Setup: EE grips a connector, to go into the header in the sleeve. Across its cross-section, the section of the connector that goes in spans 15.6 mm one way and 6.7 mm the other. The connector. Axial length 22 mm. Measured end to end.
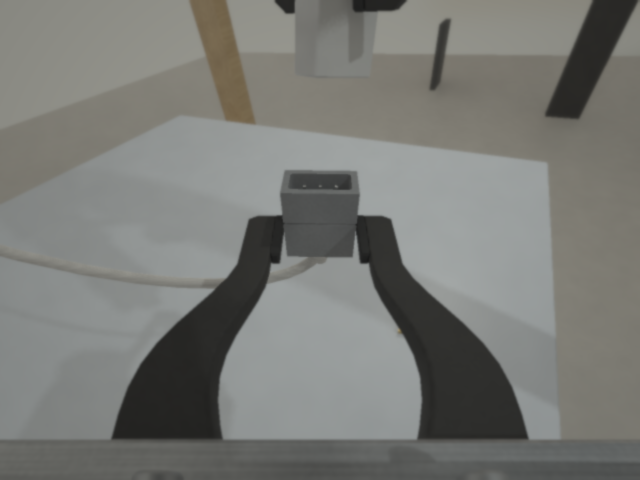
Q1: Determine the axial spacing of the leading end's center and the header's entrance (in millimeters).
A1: 25 mm
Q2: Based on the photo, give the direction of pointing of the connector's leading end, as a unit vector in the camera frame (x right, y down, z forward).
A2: [-0.06, 0.85, 0.53]
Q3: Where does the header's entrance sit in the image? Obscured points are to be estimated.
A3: (320, 181)
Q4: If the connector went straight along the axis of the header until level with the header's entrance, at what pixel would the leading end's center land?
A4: (330, 180)
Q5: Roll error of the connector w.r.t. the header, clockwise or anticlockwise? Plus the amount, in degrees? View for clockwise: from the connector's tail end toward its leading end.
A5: anticlockwise, 44°
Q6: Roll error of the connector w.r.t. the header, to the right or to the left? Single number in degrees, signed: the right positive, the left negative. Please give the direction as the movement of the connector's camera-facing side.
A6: +44
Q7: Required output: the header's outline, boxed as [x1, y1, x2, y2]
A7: [287, 173, 352, 190]
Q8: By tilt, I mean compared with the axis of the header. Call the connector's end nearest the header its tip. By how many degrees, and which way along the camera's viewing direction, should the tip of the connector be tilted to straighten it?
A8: 12° away from the camera
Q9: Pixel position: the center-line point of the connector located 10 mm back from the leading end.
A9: (338, 15)
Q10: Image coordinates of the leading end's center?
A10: (333, 76)
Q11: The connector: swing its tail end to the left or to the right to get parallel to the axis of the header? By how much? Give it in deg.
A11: left, 3°
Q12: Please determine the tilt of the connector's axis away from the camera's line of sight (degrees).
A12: 87°
